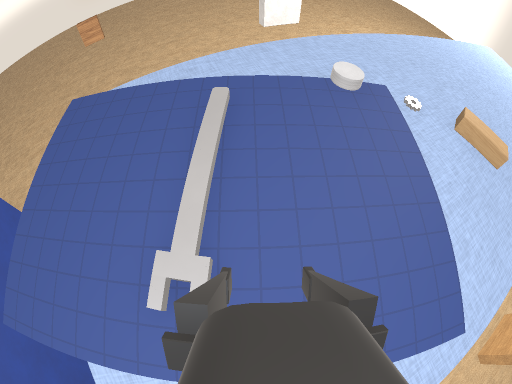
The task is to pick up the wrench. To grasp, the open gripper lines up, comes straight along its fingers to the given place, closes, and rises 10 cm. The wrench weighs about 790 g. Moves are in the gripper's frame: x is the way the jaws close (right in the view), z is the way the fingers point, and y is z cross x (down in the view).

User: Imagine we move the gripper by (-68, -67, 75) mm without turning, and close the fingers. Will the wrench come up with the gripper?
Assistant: Yes

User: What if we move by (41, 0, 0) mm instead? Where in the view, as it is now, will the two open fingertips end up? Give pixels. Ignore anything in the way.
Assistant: (288, 278) and (353, 274)

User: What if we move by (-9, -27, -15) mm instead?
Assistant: (215, 248) and (295, 248)
